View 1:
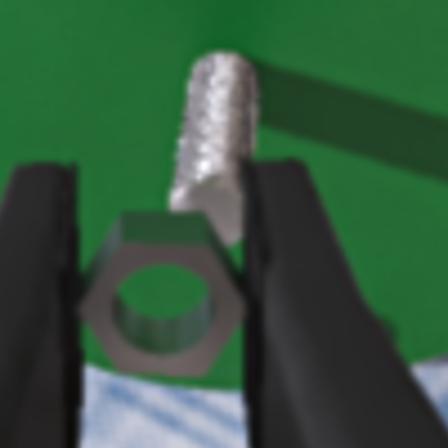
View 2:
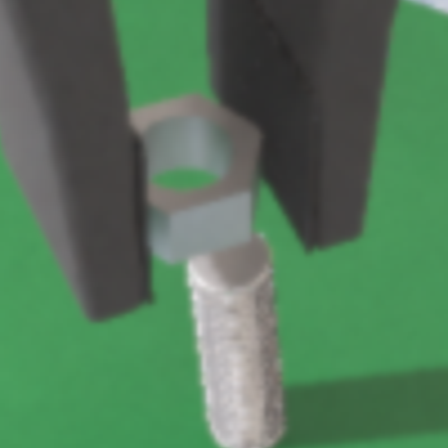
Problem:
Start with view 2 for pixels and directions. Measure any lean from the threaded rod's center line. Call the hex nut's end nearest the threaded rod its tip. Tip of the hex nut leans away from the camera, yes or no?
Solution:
No

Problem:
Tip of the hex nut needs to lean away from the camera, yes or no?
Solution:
Yes

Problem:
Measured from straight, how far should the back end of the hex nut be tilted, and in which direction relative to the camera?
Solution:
6°, toward the camera

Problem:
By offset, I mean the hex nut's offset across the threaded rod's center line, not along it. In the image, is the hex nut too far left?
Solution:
Yes

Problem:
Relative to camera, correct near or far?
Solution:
Far
